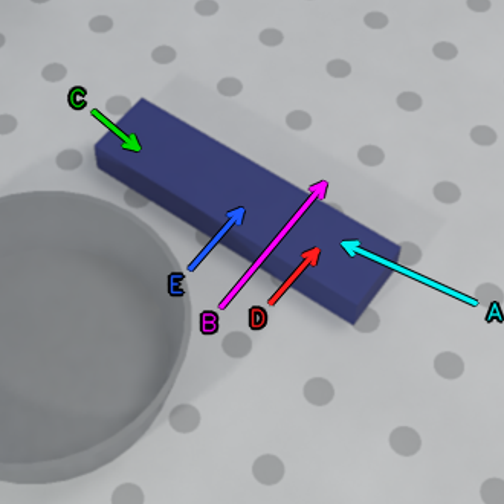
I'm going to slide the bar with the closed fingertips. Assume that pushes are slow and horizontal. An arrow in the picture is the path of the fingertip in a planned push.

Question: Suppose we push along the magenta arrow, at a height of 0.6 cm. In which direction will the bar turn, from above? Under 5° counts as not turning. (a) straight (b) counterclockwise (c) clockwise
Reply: b
